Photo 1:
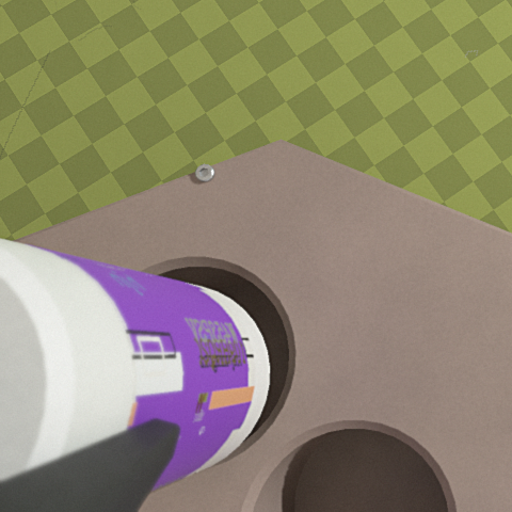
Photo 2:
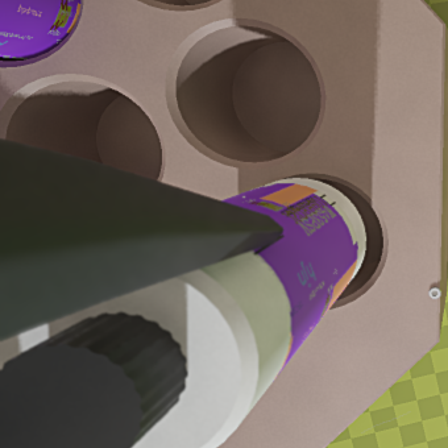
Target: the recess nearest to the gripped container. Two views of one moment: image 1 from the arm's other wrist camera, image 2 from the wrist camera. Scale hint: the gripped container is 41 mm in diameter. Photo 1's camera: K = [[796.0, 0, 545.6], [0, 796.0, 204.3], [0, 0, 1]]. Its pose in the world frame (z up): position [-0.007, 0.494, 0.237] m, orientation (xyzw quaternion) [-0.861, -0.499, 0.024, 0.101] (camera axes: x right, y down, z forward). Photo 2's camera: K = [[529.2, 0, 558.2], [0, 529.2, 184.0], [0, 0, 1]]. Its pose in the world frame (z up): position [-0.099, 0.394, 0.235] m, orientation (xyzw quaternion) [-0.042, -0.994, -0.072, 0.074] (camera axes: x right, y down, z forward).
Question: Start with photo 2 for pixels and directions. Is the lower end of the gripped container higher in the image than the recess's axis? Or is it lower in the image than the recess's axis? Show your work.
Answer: Leading end at (302, 238), recess at (315, 243)
Gap along the axis ≈ 3.3 mm
Pushed straight in, it lands at (305, 236)
Its miss has a component of 7.1 px toward the top of the picture
Scale that way ≈ 2.91 px/mm
Offset = 7.1 / 2.91 = 2.4 mm
Answer: Higher
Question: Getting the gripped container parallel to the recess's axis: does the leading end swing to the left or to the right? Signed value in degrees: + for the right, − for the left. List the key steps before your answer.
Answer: Leading end at (302, 238)
50 mm back along its center line: (230, 291)
If it were straight, that would be at (235, 289)
The difference has a component of 4.3 px to the left
At about 4.58 px/mm, that's 4.3 / 4.58 = 0.9 mm
Its tail end leans asin(0.9 / 50) = 1° that way, so its leading end points to the right
Answer: -1
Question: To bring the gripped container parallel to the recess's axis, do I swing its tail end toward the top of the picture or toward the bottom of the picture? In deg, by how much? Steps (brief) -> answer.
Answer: Leading end at (302, 238)
50 mm back along its center line: (230, 291)
If it were straight, that would be at (235, 289)
The difference has a component of 1.7 px toward the bottom of the picture
At about 4.08 px/mm, that's 1.7 / 4.08 = 0.4 mm
Its tail end leans asin(0.4 / 50) = 0° that way
Answer: 0°
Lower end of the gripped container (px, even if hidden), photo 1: (176, 378)
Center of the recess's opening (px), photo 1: (187, 361)
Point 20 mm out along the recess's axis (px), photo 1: (149, 361)
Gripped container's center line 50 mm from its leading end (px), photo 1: (55, 388)
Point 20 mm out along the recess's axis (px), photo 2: (295, 259)
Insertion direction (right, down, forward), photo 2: [-0.15, -0.14, 0.98]
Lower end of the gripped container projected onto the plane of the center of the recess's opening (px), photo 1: (182, 378)
